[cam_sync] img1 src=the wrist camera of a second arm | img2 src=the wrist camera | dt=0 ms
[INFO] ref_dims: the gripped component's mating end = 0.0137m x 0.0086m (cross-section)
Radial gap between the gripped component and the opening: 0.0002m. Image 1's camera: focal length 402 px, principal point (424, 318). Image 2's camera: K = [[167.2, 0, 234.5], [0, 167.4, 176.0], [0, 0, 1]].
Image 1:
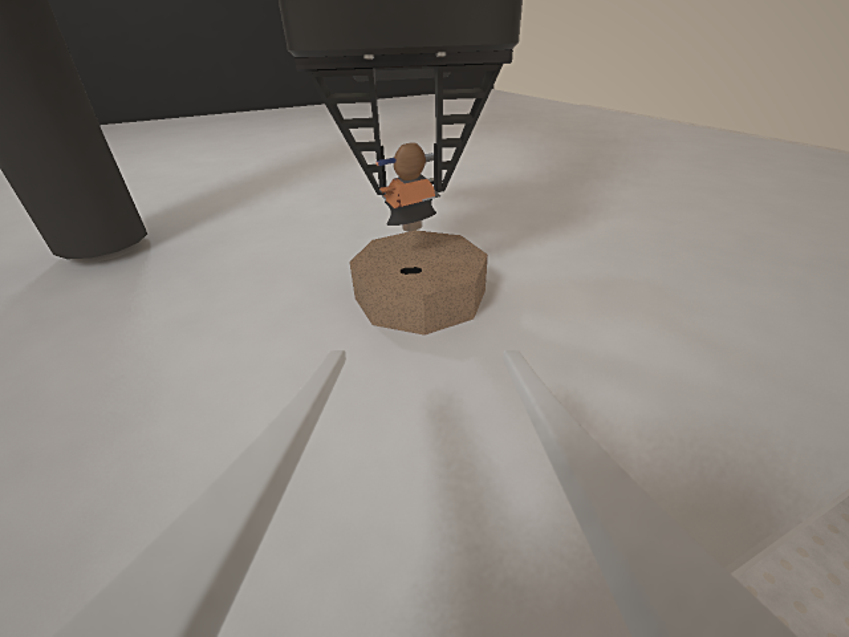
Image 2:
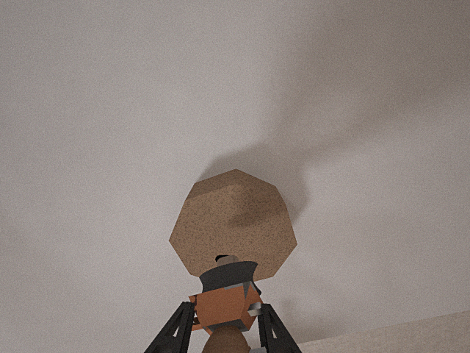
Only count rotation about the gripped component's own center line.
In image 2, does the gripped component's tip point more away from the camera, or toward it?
Away
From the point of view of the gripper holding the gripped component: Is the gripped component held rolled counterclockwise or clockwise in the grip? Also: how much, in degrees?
24 degrees counterclockwise
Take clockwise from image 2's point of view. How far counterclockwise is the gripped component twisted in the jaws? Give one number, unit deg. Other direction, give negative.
24
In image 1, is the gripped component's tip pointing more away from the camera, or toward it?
Away
